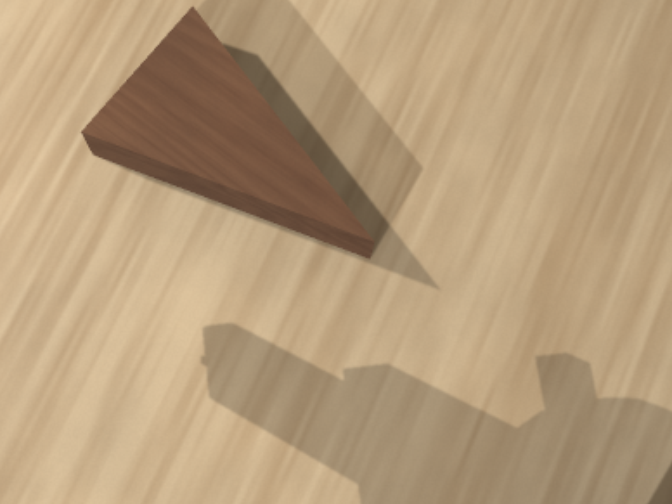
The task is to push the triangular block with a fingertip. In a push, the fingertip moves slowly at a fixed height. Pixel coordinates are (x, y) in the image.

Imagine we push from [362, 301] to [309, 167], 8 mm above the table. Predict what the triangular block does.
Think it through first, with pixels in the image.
In the image, it goes mostly up.
The center of mass is at [216, 136].
The push's line passes right of the center of mass.
Pushing up, right of the center of mass, turns it counterclockwise.
Answer: It slides, and turns counterclockwise by about 35° (seen from above).
